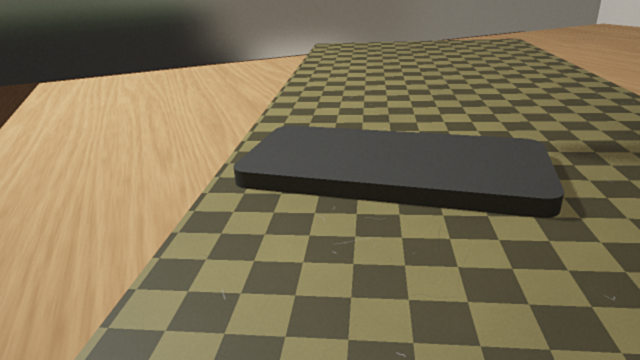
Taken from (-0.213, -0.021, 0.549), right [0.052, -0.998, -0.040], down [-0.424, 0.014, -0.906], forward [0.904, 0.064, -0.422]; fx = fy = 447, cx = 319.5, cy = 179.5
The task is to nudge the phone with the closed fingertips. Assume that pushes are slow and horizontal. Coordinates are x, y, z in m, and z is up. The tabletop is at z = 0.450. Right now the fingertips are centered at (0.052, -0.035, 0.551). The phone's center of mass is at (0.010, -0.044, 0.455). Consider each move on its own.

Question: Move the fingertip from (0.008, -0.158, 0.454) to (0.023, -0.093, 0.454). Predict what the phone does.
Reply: It slides, and turns counterclockwise by about 5° (seen from above).

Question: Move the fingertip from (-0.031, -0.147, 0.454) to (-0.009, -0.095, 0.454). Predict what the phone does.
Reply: It slides along with almost no turn.

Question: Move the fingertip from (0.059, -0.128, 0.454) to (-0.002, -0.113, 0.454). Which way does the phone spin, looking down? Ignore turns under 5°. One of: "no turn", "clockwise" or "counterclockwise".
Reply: clockwise

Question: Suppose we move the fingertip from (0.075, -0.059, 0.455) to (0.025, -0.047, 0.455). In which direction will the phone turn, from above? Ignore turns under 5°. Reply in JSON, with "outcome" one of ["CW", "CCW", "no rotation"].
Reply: {"outcome": "no rotation"}
